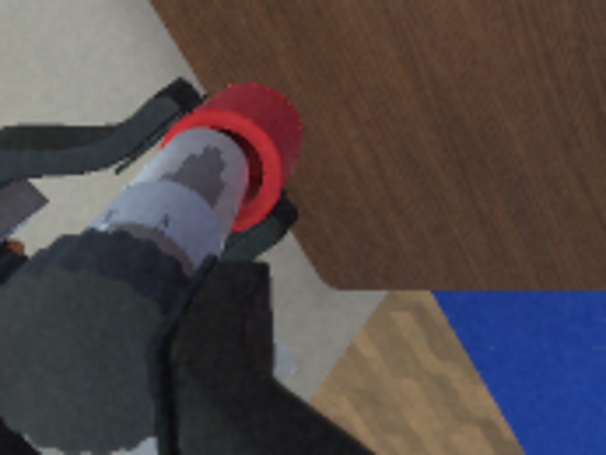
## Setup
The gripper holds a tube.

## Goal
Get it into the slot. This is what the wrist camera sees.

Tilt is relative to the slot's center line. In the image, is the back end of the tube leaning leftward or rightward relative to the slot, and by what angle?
Rightward, 4°

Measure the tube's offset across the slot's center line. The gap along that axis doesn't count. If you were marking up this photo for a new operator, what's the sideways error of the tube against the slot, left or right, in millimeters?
Right, 1.3 mm

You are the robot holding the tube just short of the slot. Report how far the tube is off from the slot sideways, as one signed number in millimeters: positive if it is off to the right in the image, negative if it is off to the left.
+1.3 mm

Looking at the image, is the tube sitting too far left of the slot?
No

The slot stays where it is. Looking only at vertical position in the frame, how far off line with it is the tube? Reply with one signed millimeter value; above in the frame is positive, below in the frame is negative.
+4.5 mm

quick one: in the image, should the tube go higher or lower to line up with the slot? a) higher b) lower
b
